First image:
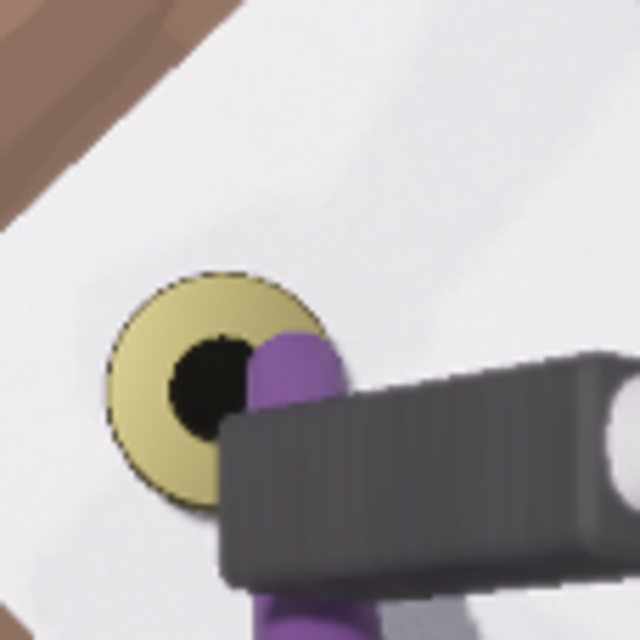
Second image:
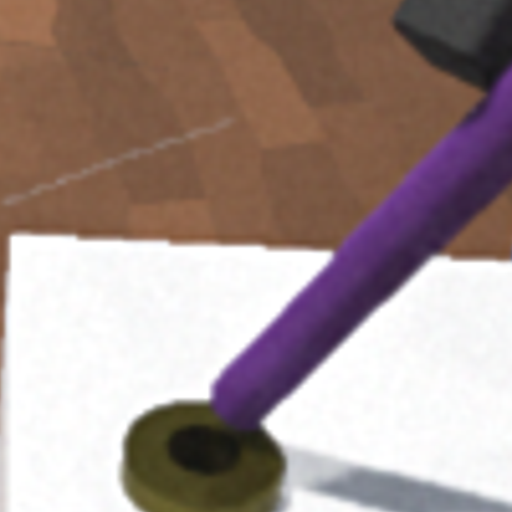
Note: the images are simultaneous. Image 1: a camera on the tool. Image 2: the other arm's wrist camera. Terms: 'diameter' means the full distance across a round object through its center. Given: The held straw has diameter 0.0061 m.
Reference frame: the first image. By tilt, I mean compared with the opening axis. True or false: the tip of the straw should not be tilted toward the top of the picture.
True

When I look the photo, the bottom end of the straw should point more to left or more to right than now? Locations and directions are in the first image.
right
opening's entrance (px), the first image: [223, 390]
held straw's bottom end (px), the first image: [296, 379]
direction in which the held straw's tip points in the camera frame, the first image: [-0.05, -0.44, 0.90]
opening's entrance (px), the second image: [203, 449]
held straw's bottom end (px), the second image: [238, 401]
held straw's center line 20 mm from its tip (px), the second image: [354, 284]
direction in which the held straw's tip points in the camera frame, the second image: [-0.35, 0.57, 0.74]
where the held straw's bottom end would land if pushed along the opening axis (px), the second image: [234, 426]
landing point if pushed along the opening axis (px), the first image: [297, 388]
